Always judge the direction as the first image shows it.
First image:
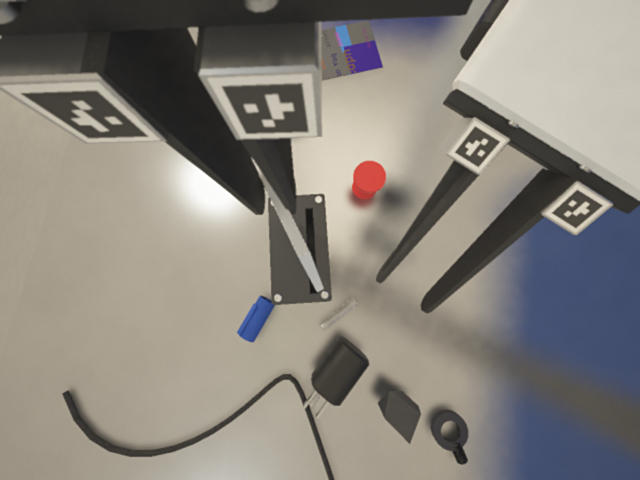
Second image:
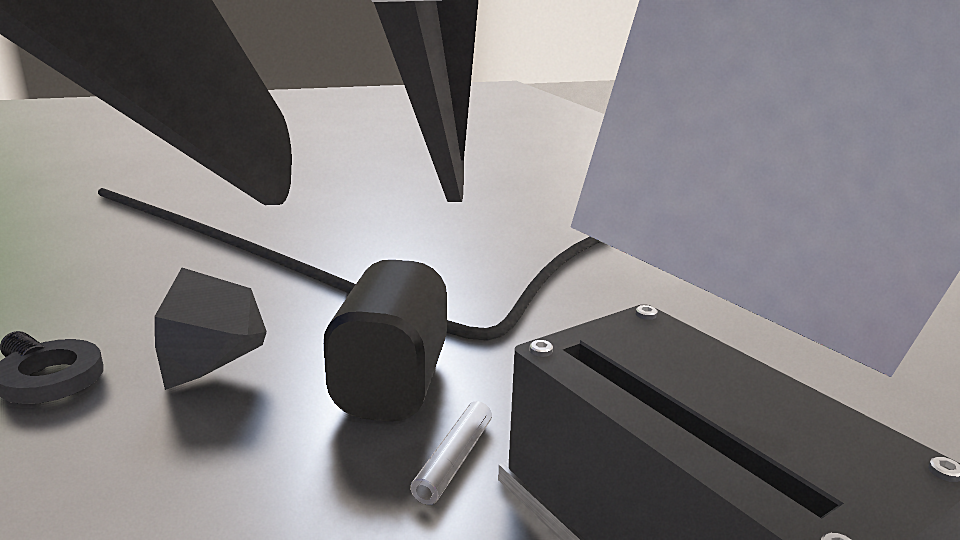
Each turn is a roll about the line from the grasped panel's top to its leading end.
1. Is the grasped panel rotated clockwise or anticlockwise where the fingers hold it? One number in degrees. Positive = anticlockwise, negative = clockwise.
26.1
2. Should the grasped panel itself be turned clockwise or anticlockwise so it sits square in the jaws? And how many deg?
Clockwise, 26.1°
